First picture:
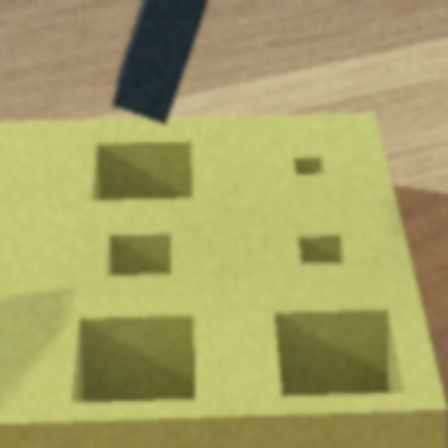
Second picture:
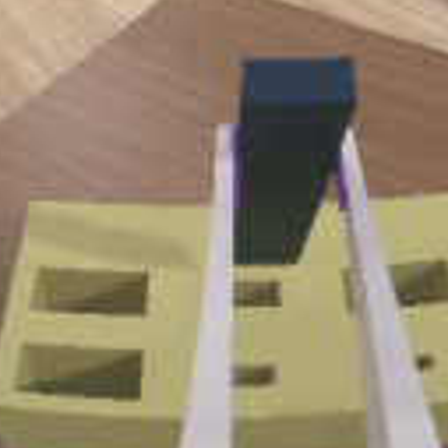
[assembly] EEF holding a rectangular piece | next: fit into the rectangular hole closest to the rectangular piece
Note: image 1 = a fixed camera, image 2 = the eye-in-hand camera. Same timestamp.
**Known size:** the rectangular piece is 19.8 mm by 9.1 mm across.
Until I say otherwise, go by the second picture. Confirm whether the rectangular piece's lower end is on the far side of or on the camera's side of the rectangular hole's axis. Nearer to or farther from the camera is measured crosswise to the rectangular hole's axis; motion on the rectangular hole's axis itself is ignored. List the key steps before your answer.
The second picture: leading end at [263, 251], rectangular hole at [246, 294]
The first picture: leading end at [141, 99], rectangular hole at [139, 254]
Let g be the gap along the axis, d the offset away from the second picture's camera, and s the offset to the right in the second picture
s ≈ 3.4 mm
In the second picture it looks 13.2 mm out along the axis: 0.57 g + 0.82 d - 0.01 s = 13.2
In the first picture it looks 24.7 mm out along the axis: 0.95 g + 0.05 d + 0.31 s = 24.7
Solving: g = 25.0 mm, d = -1.2 mm
Answer: Camera's side

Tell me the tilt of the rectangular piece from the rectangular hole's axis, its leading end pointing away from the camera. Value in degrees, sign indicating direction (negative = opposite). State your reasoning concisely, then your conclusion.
If it were straight, the rectangular piece would be seen about 38° from end-on
It's seen about 17° from end-on
Its top leans 38 - 17 = 21° towards the camera, so its leading end points away from the camera
Answer: 21

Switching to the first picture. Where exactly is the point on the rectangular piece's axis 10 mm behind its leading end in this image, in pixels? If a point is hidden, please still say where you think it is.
[161, 41]

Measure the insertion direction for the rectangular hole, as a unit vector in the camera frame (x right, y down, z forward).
[0.00, 0.88, 0.48]

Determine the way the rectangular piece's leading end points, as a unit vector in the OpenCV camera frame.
[-0.36, 0.82, 0.44]

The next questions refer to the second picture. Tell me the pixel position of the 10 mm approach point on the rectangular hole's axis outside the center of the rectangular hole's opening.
[248, 276]

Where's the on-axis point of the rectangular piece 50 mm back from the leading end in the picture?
[276, 192]

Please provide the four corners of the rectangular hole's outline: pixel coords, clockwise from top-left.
[212, 281], [279, 280], [281, 306], [212, 307]

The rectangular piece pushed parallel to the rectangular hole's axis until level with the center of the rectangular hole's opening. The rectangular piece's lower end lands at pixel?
[257, 297]

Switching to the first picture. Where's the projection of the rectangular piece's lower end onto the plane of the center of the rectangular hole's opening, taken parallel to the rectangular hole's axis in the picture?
[149, 248]

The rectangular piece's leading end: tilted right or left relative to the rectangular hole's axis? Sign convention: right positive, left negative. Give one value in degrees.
-21
